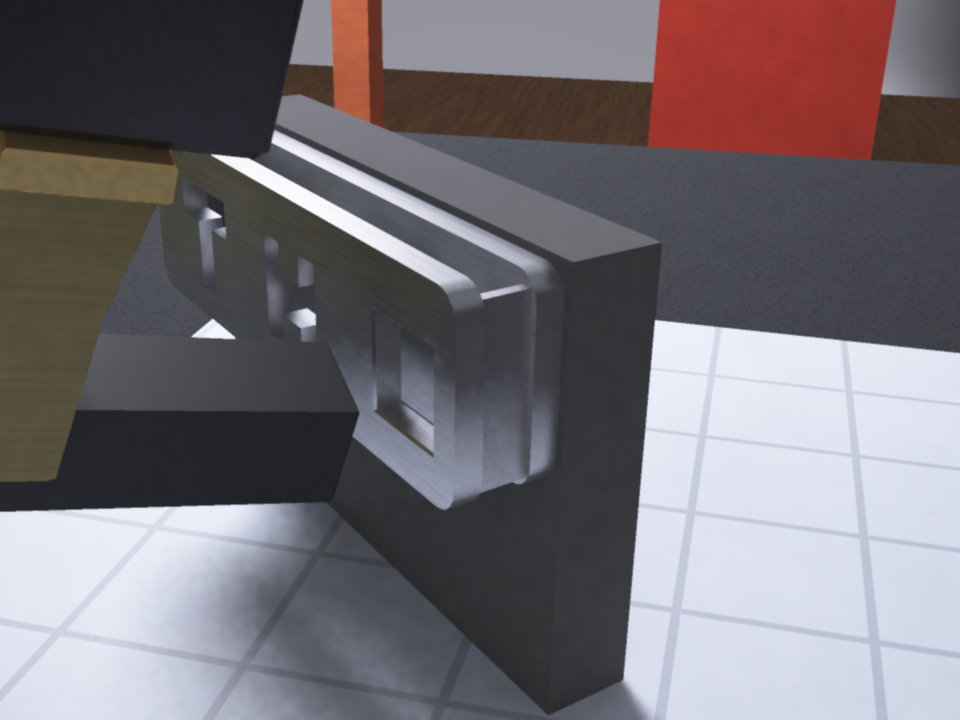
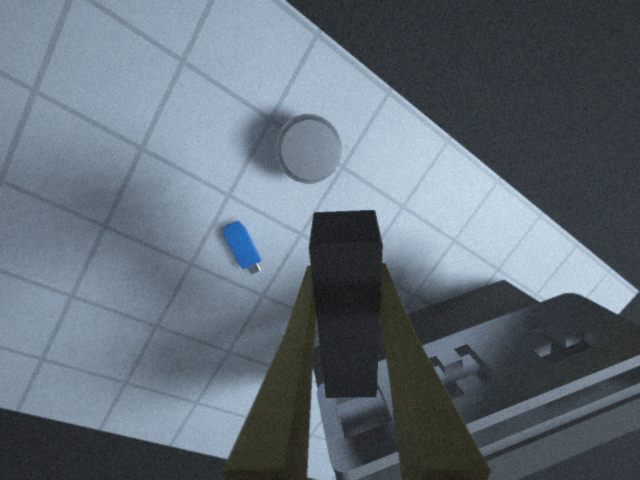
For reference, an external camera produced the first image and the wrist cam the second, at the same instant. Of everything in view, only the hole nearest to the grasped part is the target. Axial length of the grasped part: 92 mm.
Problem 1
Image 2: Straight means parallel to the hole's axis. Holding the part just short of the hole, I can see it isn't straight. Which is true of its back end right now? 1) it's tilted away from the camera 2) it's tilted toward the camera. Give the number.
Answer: 2

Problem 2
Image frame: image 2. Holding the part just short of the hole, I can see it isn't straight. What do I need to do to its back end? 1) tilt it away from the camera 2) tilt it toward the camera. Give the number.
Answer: 1

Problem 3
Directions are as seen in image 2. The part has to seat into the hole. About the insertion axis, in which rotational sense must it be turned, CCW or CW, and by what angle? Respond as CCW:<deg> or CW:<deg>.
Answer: CCW:15

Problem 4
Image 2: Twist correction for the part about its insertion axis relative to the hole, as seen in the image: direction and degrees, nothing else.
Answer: counterclockwise 15°

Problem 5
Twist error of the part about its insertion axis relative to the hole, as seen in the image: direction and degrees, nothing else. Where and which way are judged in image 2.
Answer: clockwise 15°

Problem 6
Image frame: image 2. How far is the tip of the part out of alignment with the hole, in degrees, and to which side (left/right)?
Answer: 9 degrees, left

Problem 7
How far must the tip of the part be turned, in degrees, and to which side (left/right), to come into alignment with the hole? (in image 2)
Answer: 9 degrees, right

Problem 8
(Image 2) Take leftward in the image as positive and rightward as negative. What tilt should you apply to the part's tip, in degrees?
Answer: -9°

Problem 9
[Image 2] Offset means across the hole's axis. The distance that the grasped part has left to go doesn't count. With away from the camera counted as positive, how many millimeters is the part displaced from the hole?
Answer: 5 mm

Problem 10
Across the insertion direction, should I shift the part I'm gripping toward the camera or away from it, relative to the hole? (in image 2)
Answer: I should shift it toward the camera.

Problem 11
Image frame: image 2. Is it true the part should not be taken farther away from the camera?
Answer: Yes
